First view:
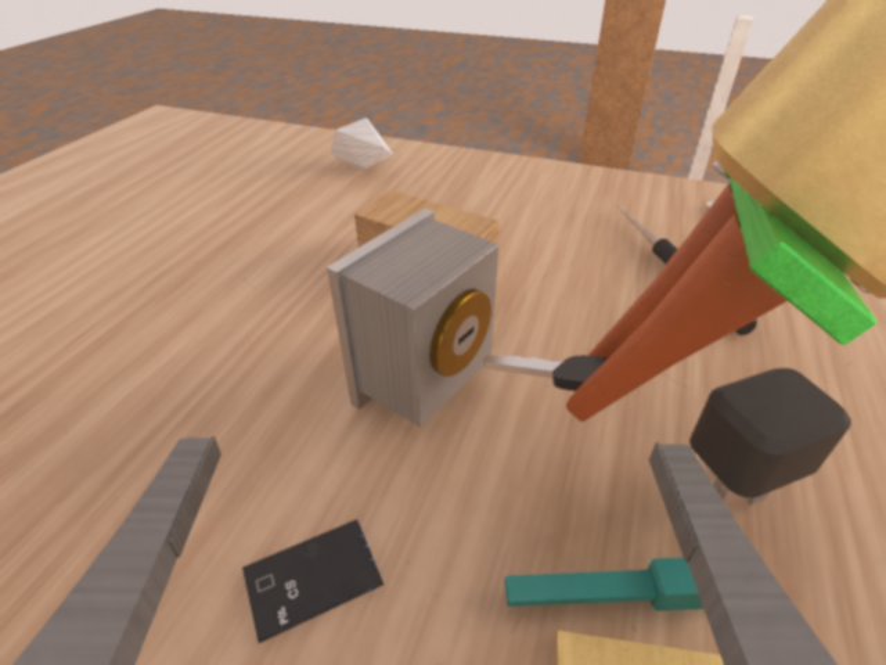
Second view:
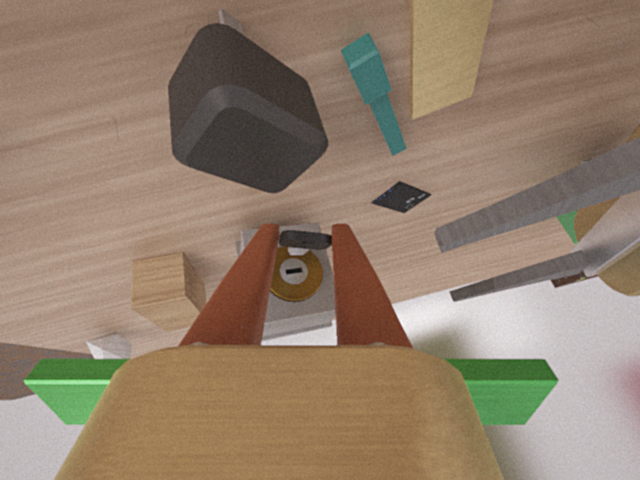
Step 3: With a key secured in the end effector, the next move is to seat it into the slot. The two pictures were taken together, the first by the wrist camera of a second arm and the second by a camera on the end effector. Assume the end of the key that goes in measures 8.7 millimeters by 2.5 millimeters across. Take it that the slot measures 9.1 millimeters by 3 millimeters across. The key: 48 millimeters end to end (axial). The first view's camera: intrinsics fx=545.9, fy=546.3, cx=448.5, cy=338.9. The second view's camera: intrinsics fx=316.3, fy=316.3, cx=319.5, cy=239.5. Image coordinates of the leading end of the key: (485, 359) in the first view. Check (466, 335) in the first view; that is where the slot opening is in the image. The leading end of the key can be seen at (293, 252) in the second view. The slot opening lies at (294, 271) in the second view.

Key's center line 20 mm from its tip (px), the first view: (537, 366)
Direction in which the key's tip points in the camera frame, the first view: [-0.81, -0.09, 0.58]
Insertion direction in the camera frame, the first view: [-0.80, -0.40, 0.46]
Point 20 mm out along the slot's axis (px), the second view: (300, 254)
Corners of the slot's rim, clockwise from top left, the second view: (284, 269), (301, 267), (302, 272), (286, 274)
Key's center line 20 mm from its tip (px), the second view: (299, 247)
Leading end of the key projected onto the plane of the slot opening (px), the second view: (291, 259)
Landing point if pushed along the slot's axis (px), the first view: (465, 350)
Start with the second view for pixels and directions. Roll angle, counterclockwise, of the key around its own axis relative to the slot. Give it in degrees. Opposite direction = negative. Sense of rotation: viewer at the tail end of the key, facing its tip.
-14.2
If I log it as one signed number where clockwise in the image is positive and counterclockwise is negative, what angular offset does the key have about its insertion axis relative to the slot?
14.2°
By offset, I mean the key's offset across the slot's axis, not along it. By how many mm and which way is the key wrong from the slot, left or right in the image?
3.5 mm left
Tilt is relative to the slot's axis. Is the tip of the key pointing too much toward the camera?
No
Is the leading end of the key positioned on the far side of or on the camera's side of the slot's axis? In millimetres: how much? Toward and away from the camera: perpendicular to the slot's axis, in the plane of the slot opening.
5.8 mm to the far side
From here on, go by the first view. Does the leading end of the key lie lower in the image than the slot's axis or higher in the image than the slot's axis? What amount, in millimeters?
4.6 mm lower
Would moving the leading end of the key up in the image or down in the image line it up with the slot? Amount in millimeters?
4.6 mm up
